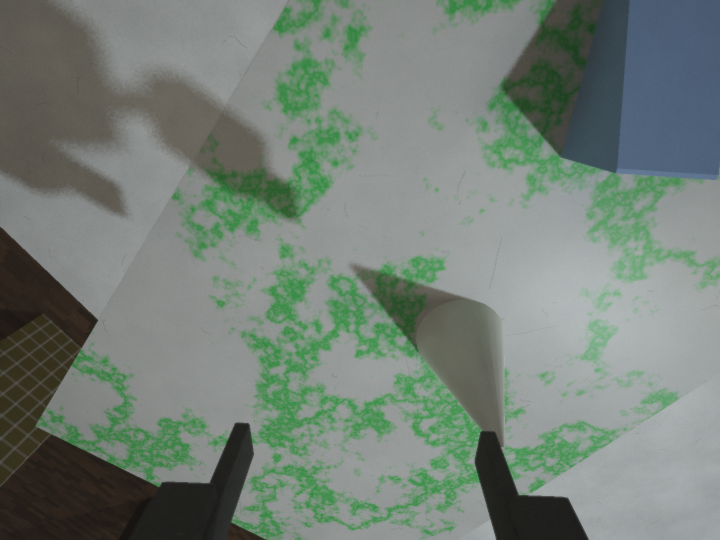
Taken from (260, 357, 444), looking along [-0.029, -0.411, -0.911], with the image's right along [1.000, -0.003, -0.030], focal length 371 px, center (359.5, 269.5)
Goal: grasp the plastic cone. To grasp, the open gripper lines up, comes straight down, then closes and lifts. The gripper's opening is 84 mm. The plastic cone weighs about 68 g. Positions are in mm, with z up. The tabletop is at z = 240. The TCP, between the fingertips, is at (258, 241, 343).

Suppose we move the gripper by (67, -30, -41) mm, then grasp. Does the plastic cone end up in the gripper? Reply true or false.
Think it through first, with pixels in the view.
Open fingertips: (413, 417) and (582, 423)
Their height above the table: 62 mm
Way in: clear.
The fingers overlap it by 23 mm from their tips.
Width at the pads: 16 mm
Once gripped, the pads press on it about 15° from head-on.
Weight: about 68 g
Center of mass: (467, 359), 3 mm horizontally from the middle of where it's gripped
The pads can hold that.
Answer: true
